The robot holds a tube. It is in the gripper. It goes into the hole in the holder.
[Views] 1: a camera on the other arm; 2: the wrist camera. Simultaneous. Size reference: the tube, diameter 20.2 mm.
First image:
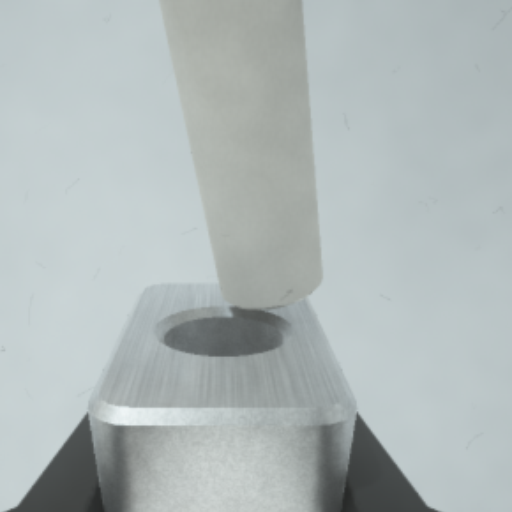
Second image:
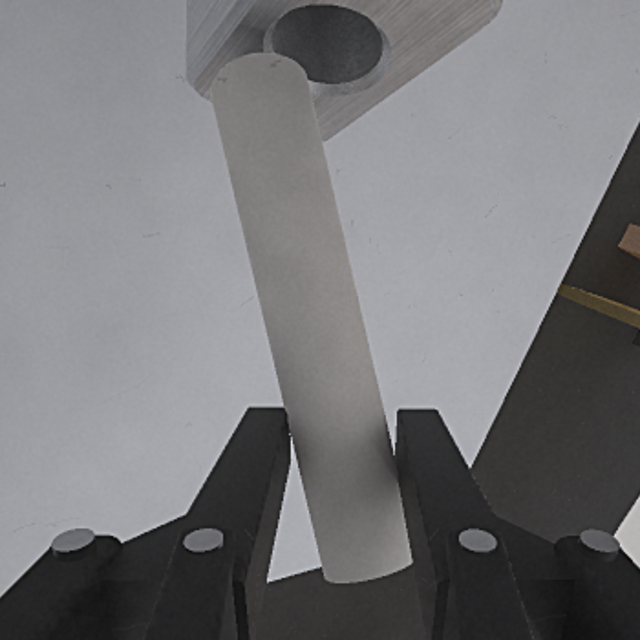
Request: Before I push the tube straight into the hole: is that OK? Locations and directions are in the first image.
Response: Not yet. Tilt the tube's tail end 10.7° right and 8.6° to the far side, pivoting on its tip. Move the tube 0.9 cm left and 1.1 cm to the near side. Then push it straight in.
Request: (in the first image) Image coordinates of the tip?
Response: [271, 287]
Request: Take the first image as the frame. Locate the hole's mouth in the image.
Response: [223, 328]
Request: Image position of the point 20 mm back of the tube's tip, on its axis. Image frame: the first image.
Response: [256, 181]
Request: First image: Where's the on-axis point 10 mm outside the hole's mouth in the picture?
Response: [223, 274]
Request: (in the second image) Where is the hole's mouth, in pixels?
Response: [327, 55]
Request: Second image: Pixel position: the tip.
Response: [258, 84]
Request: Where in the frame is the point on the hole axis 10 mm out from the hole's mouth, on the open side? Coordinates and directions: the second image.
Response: [327, 105]
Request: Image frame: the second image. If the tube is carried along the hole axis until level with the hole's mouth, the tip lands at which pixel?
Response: [258, 63]
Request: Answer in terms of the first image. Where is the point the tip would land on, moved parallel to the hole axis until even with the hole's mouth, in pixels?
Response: [270, 309]
